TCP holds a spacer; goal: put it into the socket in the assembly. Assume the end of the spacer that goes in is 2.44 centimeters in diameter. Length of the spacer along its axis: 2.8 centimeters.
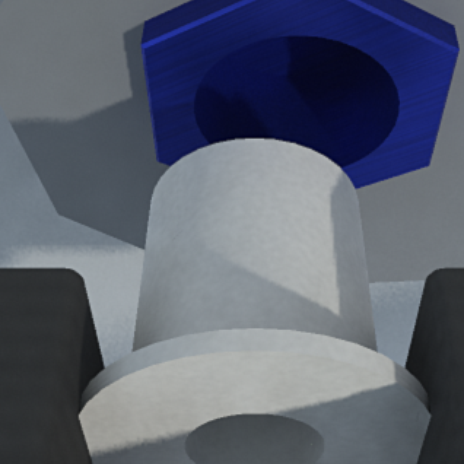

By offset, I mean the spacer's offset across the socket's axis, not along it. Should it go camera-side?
Yes.

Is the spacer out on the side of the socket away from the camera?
Yes

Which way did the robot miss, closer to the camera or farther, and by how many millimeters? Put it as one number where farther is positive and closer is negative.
+6 mm

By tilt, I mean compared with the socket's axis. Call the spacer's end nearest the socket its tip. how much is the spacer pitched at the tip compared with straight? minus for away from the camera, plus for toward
-5°

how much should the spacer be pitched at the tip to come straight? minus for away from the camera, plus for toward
+5°

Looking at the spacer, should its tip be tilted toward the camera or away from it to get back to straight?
toward

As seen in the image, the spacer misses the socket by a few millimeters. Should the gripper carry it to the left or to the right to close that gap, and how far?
To the right, 5 mm

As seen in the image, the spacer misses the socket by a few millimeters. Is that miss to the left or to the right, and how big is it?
To the left, 5 mm

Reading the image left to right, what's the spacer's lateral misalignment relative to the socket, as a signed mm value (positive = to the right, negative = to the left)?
-5 mm
